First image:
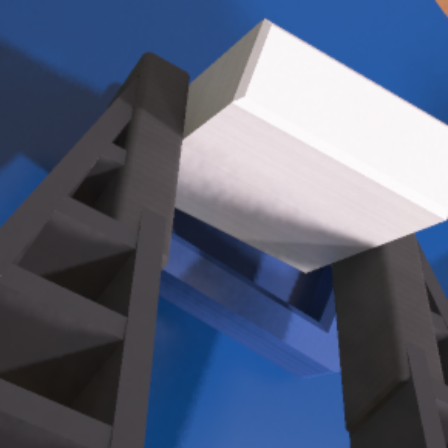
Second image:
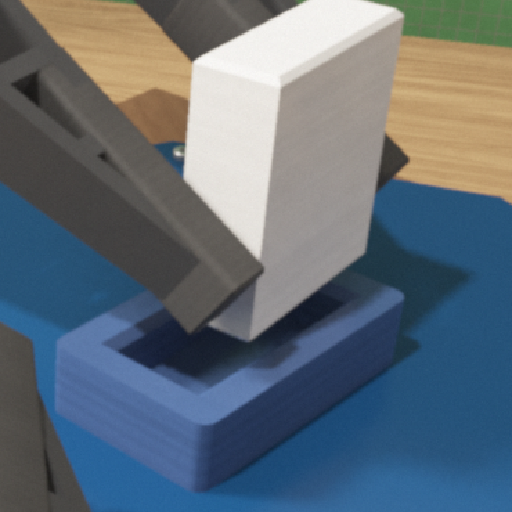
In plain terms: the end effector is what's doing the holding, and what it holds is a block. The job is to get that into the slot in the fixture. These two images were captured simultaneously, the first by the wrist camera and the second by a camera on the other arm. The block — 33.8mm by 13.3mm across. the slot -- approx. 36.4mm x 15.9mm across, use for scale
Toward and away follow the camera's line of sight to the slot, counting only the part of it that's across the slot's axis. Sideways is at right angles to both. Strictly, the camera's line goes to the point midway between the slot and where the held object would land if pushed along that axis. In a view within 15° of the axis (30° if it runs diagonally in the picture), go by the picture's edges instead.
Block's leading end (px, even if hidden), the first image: [229, 195]
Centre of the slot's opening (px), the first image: [255, 227]
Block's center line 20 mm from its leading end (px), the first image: [285, 162]
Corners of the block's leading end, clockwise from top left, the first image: [157, 122], [318, 207], [299, 266], [132, 182]
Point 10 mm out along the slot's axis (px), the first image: [282, 214]
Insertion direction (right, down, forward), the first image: [-0.45, 0.28, 0.85]
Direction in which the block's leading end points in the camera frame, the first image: [-0.45, 0.28, 0.85]
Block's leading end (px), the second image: [271, 285]
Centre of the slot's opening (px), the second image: [233, 318]
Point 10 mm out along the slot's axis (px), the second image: [240, 262]
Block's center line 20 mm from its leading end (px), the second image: [285, 169]
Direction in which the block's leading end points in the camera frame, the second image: [0.02, 0.84, 0.55]
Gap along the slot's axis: 3.2 mm
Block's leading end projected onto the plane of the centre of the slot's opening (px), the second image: [268, 303]
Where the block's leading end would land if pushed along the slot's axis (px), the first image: [221, 200]
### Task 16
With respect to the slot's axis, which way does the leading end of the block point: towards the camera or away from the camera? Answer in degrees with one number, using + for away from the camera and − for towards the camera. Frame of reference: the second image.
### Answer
0.0
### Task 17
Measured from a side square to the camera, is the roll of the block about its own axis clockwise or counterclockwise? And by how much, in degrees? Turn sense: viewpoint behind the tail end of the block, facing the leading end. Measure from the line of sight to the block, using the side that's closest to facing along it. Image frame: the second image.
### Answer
27.8° clockwise
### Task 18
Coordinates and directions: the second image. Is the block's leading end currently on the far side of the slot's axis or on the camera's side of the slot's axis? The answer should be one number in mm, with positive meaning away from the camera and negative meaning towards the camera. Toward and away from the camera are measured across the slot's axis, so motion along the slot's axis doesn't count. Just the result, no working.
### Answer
5.6
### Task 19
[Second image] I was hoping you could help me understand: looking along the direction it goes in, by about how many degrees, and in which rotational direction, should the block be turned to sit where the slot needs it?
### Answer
5.3° clockwise
